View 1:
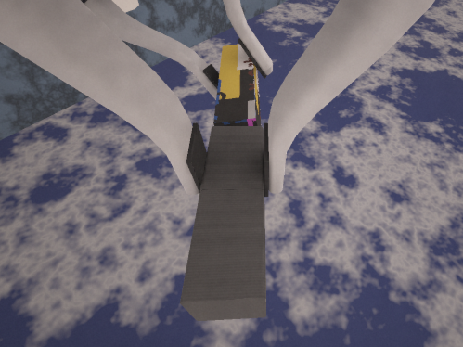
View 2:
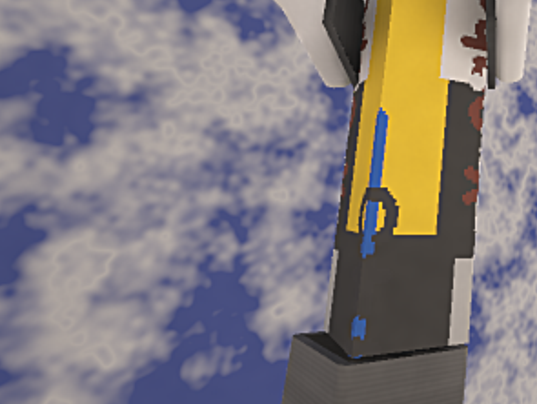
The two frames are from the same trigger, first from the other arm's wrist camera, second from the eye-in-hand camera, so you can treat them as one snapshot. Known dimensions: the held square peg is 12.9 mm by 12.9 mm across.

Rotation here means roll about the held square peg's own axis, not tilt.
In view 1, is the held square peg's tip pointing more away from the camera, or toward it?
Toward
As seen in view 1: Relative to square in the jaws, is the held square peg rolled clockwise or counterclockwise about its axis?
Clockwise
